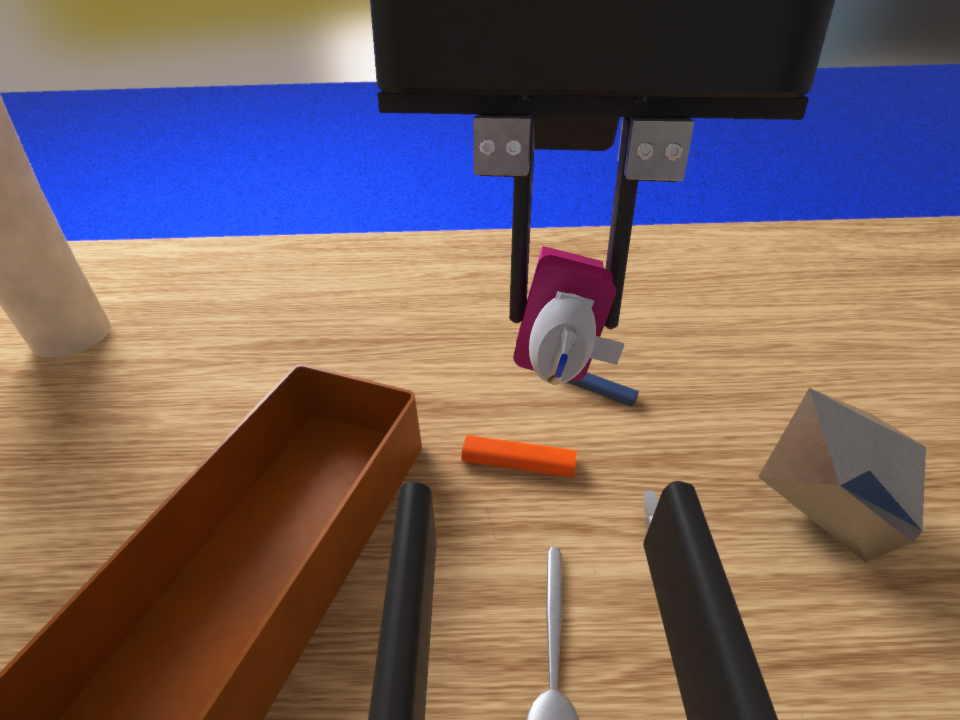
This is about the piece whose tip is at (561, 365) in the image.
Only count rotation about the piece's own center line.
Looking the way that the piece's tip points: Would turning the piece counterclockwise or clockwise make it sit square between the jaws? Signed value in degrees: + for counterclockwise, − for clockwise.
-11.9
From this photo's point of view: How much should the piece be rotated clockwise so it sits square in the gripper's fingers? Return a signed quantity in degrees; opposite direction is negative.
-11.9
